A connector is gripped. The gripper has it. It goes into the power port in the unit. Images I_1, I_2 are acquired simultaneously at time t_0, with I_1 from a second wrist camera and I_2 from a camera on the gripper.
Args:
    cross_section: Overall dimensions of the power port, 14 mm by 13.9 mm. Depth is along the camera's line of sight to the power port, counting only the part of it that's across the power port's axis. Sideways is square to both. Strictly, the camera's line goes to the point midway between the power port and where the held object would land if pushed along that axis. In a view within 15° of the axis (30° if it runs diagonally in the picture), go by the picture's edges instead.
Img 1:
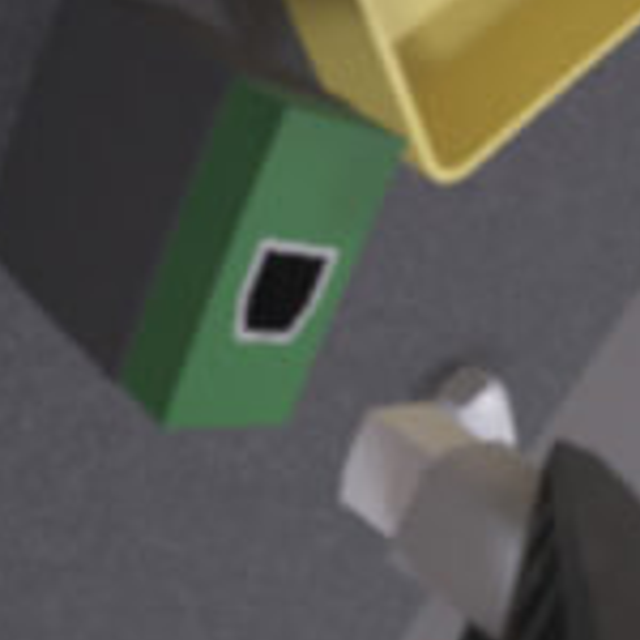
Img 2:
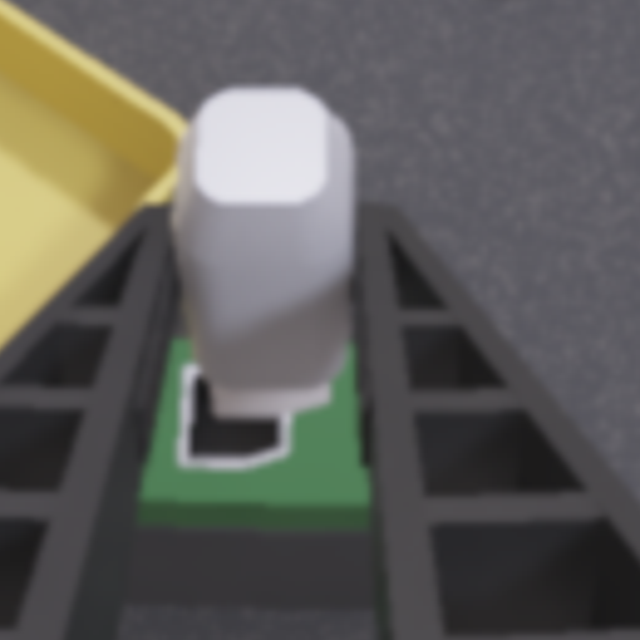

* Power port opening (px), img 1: (281, 293)
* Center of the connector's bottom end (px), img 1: (379, 449)
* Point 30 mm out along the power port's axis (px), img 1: (413, 394)
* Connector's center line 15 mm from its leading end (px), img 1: (465, 511)
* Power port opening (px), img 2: (235, 417)
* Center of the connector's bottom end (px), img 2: (273, 368)
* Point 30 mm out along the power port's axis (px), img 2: (223, 331)
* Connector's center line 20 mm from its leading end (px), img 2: (268, 278)
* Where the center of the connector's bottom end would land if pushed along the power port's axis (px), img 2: (278, 457)
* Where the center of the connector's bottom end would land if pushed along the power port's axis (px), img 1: (235, 329)
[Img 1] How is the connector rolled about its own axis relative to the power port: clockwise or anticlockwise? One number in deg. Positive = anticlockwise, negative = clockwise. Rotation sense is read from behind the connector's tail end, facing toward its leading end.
1
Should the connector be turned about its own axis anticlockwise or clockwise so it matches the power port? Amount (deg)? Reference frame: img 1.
1° clockwise
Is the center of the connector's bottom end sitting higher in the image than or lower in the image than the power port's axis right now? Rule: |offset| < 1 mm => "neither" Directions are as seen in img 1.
Lower
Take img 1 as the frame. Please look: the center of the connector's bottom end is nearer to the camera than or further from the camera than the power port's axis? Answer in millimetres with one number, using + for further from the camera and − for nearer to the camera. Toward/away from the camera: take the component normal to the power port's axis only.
-3.0
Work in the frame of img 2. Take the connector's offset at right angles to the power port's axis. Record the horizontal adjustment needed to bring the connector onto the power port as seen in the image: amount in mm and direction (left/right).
5.7 mm left
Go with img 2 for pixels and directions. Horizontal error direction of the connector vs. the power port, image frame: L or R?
R
